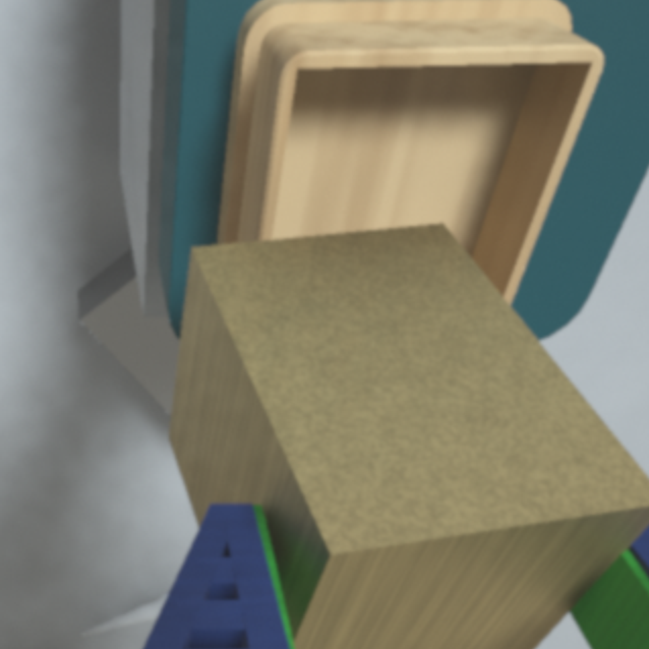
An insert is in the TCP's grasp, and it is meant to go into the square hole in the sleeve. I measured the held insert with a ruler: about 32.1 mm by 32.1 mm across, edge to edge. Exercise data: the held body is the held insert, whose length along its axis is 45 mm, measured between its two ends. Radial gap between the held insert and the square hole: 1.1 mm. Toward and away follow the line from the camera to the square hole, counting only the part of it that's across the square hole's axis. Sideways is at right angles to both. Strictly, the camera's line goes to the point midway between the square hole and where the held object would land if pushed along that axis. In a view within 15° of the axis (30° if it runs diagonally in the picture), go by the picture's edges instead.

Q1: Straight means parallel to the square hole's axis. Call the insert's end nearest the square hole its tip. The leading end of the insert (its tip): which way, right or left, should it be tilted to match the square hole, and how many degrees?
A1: Right, 2°
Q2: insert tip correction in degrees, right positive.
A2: 2
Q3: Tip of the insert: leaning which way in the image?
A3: Left
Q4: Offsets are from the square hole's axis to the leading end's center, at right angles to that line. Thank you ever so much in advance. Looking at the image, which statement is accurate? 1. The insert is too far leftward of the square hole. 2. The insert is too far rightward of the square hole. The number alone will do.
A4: 1
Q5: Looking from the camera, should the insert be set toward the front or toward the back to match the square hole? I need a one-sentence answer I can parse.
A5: It should be set toward the front.
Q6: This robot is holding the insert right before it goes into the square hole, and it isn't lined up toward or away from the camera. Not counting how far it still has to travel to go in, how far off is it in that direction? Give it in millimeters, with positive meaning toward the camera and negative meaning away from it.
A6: -3.5 mm
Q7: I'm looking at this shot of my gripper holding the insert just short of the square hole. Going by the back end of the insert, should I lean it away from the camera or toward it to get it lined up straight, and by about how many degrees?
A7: Toward the camera, 11°
